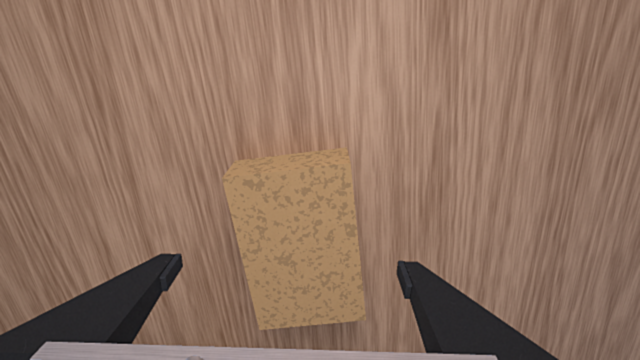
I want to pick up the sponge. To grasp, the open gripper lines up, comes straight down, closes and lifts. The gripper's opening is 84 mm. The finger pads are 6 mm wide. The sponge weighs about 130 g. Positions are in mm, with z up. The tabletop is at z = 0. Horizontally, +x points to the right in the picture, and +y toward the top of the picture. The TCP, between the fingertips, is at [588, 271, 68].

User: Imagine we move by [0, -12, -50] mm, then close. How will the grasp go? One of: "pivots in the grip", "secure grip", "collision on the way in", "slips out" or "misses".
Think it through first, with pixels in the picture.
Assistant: Open fingertips: [221, 224] and [376, 229]
Their height above the table: 18 mm
Way in: clear.
The fingers overlap it by 9 mm from their tips.
Width at the pads: 63 mm
Once gripped, the pads press on it about 10° from head-on.
Weight: about 130 g
Center of mass: [301, 241], 12 mm horizontally from the middle of where it's gripped
The pads can hold that.
Answer: secure grip

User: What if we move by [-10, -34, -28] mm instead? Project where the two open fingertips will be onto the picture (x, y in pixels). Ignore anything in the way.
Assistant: [193, 284] and [359, 289]

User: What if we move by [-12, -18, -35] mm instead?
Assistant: [190, 249] and [355, 254]

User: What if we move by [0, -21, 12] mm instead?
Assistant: [178, 324] and [398, 331]

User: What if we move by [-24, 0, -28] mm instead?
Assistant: [153, 225] and [333, 230]
